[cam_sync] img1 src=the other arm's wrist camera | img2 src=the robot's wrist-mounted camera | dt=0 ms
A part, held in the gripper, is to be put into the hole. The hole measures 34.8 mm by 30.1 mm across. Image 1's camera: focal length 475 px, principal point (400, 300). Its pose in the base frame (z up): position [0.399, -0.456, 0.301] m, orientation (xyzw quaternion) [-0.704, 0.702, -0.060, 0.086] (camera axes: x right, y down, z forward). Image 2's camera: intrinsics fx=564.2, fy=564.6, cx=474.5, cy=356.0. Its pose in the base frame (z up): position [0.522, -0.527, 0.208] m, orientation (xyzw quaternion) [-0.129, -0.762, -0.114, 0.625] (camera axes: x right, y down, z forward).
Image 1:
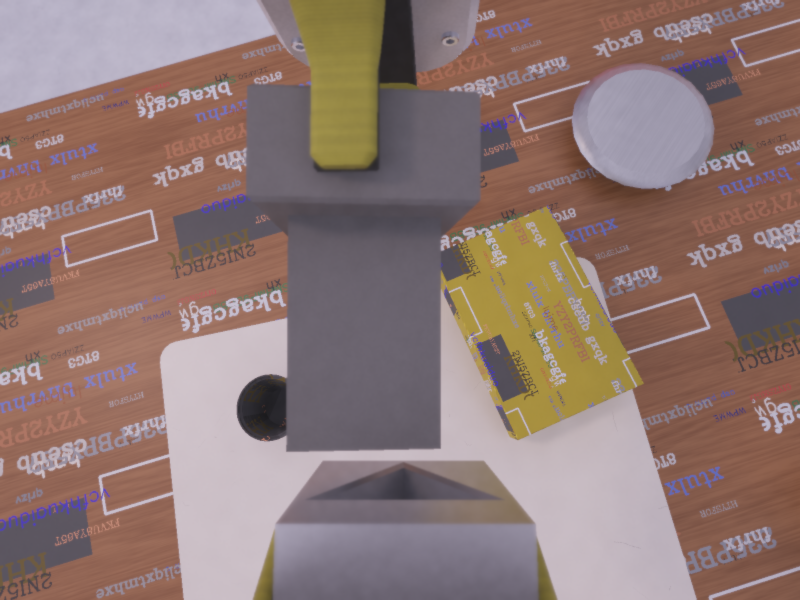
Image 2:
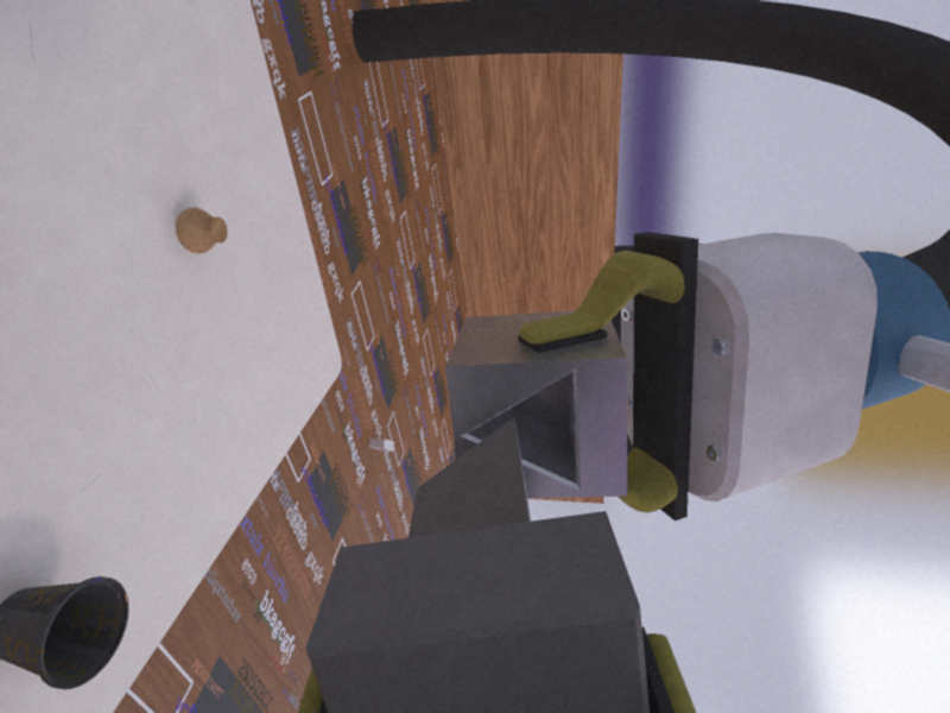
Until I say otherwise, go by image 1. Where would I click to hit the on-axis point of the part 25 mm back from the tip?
(364, 335)
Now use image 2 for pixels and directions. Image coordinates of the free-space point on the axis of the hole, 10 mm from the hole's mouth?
(538, 451)
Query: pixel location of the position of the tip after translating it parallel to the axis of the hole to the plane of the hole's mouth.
(489, 464)
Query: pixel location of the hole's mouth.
(538, 433)
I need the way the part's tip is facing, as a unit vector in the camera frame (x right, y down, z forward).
[0.01, -0.33, 0.94]
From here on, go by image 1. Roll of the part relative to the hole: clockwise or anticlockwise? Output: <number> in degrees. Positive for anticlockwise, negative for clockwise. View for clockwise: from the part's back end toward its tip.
4
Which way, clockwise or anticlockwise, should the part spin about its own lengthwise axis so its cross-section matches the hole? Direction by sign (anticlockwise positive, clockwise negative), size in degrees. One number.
-4
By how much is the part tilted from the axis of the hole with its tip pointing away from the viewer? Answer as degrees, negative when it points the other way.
6
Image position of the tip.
(364, 438)
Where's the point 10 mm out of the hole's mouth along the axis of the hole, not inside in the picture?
(404, 436)
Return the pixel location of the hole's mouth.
(404, 484)
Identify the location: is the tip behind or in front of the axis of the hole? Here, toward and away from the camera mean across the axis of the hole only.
Behind
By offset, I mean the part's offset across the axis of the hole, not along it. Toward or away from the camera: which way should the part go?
Toward the camera
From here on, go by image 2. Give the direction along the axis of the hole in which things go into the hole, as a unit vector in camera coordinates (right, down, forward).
[0.10, -0.34, 0.93]
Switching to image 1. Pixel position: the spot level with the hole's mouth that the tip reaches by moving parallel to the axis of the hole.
(364, 468)
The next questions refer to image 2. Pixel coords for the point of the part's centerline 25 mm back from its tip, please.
(489, 535)
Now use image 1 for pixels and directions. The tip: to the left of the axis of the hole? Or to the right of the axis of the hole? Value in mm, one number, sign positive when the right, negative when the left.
-9.0
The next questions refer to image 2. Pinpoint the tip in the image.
(487, 477)
